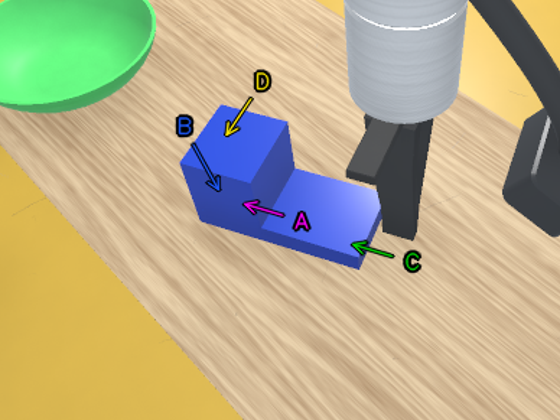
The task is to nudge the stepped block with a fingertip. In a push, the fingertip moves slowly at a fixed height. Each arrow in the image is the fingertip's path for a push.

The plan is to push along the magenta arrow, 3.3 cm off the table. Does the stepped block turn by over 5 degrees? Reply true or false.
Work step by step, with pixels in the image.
The push goes from [282, 215] to [245, 204].
In the image, it goes mostly left.
The center of mass is at [264, 184]. Projected to the push's height, it's at [262, 176].
The push's line passes below the center of mass.
Pushing left, below the center of mass, turns it clockwise.
Answer: true
